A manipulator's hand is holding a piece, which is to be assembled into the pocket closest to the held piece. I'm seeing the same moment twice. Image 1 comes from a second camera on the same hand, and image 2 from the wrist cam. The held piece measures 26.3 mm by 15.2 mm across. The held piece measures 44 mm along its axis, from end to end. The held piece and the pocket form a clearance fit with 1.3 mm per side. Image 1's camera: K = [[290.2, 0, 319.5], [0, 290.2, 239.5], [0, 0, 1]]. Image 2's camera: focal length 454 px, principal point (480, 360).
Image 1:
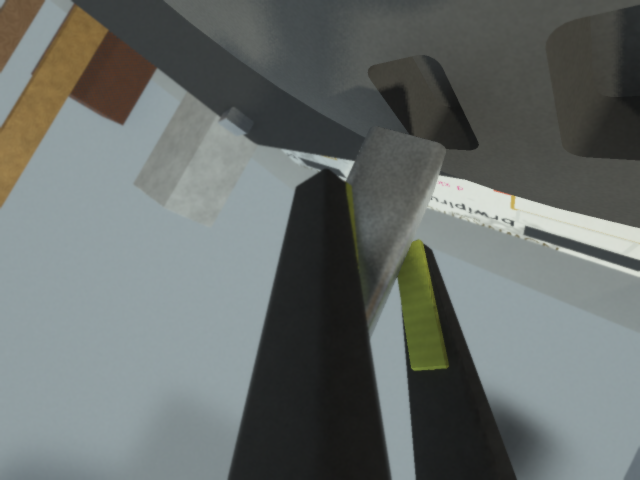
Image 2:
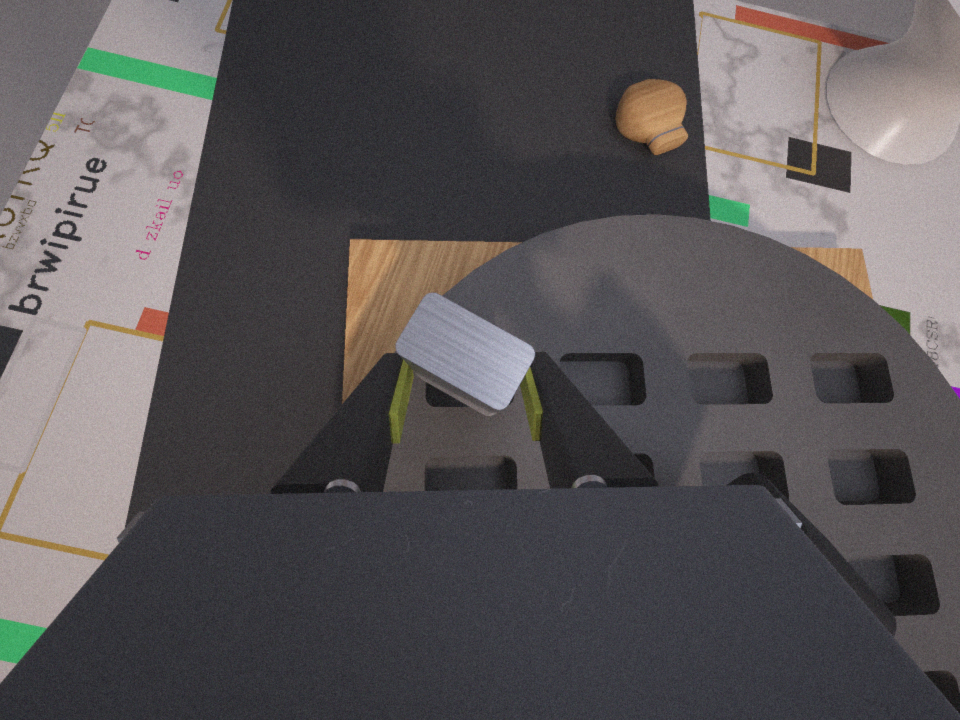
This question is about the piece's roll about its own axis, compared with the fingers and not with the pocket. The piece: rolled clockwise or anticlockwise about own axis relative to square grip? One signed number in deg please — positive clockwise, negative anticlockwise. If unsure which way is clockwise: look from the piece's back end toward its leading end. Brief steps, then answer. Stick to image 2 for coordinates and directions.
Across its leading end, its midline runs from (427, 353) to (503, 396)
Square in the fingers, that would run from (421, 375) to (509, 374)
So it's rolled about 30° clockwise
=> 30
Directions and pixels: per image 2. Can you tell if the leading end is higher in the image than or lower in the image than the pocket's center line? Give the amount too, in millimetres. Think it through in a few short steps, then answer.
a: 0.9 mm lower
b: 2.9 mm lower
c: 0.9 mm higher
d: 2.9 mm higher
Leading end at (465, 375), pocket at (469, 379)
Gap along the axis ≈ 12.6 mm
Pushed straight in, it lands at (464, 382)
Its miss has a component of 2.8 px toward the bottom of the picture
Scale that way ≈ 3.01 px/mm
Offset = 2.8 / 3.01 = 0.9 mm
=> a
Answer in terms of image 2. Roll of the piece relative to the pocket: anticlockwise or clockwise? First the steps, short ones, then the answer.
Across its leading end, its midline runs from (427, 353) to (503, 396)
Matched to the pocket, that would run from (421, 375) to (509, 374)
So it's rolled about 30° clockwise
=> clockwise
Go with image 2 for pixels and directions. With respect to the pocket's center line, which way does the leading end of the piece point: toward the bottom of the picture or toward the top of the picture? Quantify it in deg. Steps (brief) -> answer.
Leading end at (465, 375)
30 mm back along its center line: (465, 360)
If it were straight, that would be at (471, 351)
The difference has a component of 8.7 px toward the bottom of the picture
At about 4.13 px/mm, that's 8.7 / 4.13 = 2.1 mm
Its back end leans asin(2.1 / 30) = 4° that way, so its leading end points toward the top of the picture
=> up, 4°
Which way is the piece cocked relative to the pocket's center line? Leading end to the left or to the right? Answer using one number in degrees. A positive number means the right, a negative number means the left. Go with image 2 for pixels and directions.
2
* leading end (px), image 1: (405, 164)
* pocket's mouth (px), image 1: (424, 111)
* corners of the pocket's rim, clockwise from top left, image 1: (361, 67), (434, 51), (482, 151), (418, 147)
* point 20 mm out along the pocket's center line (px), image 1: (382, 188)
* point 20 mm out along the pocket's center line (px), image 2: (473, 367)
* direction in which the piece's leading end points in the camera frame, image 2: [-0.03, 0.15, 0.99]
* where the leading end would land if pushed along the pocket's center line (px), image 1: (431, 116)
